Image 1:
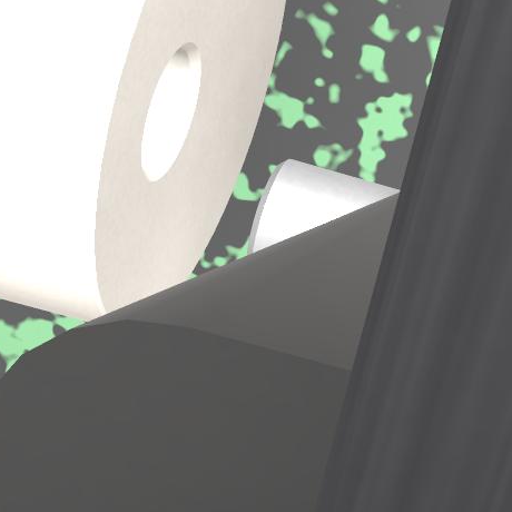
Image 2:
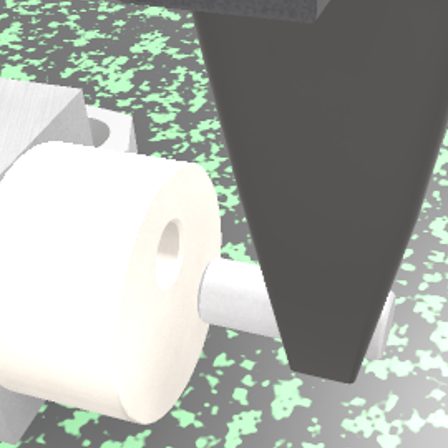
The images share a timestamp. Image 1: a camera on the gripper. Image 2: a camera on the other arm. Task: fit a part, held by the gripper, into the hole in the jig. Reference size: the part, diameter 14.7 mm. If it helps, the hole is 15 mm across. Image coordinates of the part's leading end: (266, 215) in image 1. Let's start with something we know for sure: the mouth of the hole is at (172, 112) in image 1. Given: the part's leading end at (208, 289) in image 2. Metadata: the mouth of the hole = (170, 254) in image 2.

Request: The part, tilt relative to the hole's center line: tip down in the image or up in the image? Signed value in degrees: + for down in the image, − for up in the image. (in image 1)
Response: 0
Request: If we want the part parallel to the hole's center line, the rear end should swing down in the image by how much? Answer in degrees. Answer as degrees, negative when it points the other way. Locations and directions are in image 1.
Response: 0
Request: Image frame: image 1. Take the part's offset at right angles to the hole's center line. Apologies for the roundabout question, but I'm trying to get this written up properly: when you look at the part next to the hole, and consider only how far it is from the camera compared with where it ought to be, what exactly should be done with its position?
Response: Move it closer to the camera
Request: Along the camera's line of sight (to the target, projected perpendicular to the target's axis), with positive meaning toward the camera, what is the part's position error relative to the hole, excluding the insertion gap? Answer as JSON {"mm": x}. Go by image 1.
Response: {"mm": -3.4}
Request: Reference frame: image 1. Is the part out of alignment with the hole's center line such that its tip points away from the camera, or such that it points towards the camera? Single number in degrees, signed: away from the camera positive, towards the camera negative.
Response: 0
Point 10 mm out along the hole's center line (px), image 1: (257, 136)
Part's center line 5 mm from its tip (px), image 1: (306, 226)
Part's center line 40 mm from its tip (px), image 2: (387, 326)
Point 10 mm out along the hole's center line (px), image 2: (210, 261)
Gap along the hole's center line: 13.0 mm
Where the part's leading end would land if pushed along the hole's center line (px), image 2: (154, 278)
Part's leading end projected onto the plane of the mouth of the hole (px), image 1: (159, 185)
